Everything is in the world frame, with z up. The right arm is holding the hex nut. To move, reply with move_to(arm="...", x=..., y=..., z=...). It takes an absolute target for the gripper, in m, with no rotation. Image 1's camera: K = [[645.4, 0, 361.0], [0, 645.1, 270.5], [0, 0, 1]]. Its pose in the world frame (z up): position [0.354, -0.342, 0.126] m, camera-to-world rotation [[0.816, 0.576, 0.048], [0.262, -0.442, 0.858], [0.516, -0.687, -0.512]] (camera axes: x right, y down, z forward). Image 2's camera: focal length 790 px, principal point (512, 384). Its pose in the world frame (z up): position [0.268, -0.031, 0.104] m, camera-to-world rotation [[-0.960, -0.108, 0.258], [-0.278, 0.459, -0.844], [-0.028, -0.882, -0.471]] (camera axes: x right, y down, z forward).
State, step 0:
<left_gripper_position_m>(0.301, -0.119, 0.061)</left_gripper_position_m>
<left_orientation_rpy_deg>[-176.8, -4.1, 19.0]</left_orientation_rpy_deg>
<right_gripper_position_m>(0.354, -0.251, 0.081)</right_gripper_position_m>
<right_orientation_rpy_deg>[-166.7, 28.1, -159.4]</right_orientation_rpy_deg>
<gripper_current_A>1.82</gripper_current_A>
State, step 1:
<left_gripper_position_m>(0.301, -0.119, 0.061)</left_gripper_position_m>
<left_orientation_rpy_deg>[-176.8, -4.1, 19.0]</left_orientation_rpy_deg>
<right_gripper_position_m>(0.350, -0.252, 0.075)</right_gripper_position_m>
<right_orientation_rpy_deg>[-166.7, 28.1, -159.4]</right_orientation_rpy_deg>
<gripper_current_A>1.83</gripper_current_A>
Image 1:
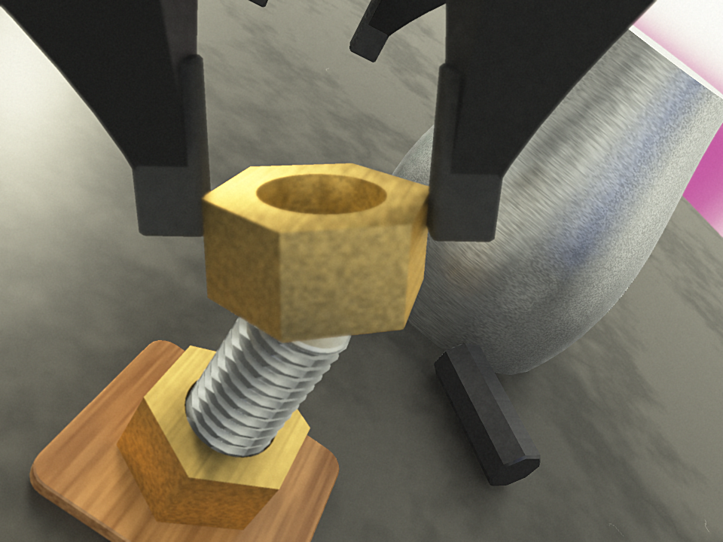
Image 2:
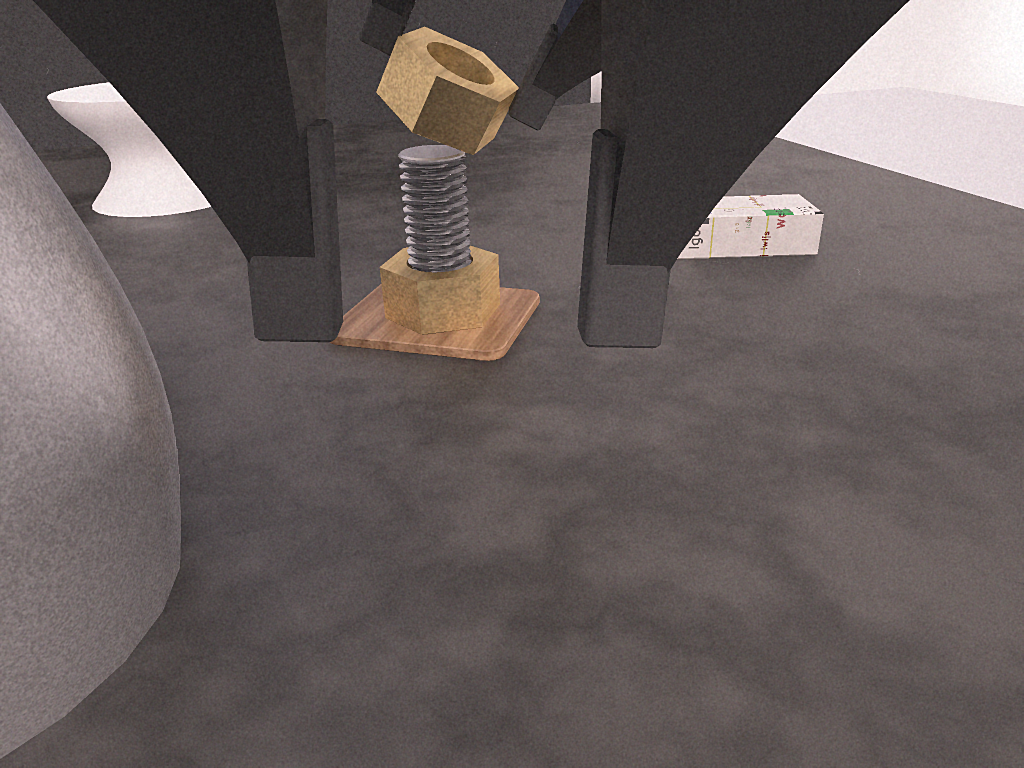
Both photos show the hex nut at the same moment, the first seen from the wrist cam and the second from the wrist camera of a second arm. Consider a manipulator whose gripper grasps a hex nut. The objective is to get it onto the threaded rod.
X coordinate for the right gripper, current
0.350 m
